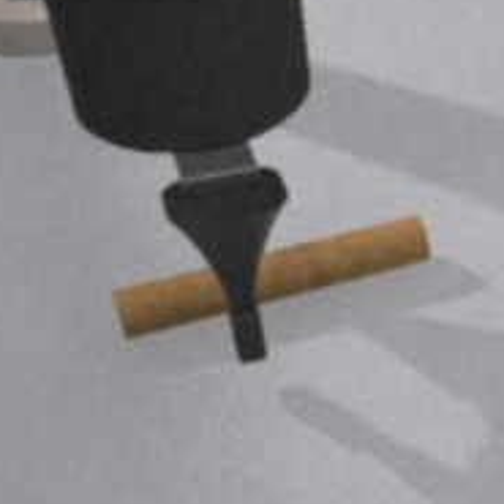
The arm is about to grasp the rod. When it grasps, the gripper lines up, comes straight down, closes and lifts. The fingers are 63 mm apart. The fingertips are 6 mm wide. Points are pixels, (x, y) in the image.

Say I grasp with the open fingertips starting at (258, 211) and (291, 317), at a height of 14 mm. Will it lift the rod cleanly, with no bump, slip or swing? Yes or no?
No
